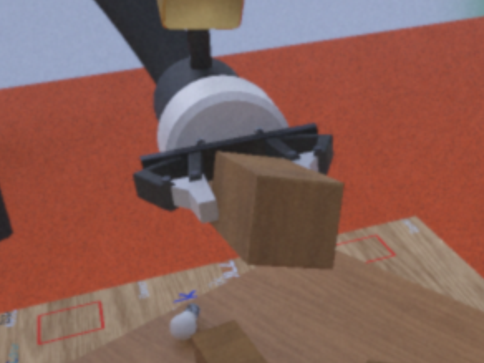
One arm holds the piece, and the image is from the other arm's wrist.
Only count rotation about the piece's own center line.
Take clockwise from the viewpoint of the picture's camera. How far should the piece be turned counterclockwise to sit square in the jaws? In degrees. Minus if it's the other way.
17.3
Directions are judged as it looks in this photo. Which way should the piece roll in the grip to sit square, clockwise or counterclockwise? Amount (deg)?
17.3 degrees counterclockwise
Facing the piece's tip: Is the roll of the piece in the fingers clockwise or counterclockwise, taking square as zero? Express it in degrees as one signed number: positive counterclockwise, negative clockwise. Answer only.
-17.3
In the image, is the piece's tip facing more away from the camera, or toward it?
Toward
